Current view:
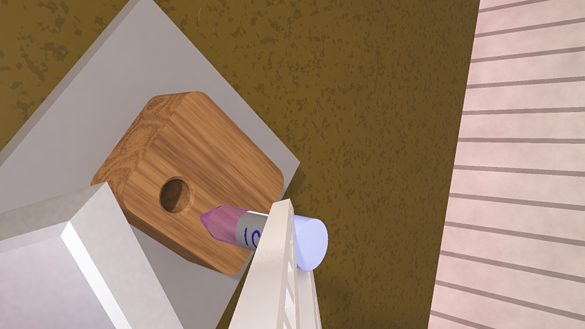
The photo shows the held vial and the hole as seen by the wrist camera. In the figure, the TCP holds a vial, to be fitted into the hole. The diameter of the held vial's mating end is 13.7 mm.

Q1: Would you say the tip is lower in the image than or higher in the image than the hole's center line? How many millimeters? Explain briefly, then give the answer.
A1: Tip at x=203, y=218, hole at x=177, y=196
Gap along the axis ≈ 17.6 mm
Pushed straight in, it lands at x=179, y=212
Its miss has a component of 15.5 px toward the bottom of the picture
Scale that way ≈ 2.34 px/mm
Offset = 15.5 / 2.34 = 6.6 mm
=> lower, 6.6 mm
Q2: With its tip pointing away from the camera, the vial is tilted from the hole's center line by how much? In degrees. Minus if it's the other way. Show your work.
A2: If it were straight, the vial would be seen about 37° from end-on
It's seen about 37° from end-on
Its rear end leans 37 - 37 = 0°
=> 0
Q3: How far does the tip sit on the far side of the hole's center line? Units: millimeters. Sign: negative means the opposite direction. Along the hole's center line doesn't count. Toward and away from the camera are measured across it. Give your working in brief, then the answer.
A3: Tip at x=203, y=218, hole at x=177, y=196
Gap along the axis ≈ 17.6 mm
Pushed straight in, it lands at x=179, y=212
Its miss has a component of 5.7 px further from the camera
Scale that way ≈ 1.99 px/mm
Offset = 5.7 / 1.99 = 2.9 mm
=> 2.9
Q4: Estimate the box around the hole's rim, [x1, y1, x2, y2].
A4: [161, 179, 192, 213]
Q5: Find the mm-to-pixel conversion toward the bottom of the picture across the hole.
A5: 2.3
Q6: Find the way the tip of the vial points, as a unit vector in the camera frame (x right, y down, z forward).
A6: [-0.74, -0.06, 0.67]
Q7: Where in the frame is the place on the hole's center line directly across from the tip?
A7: x=201, y=200
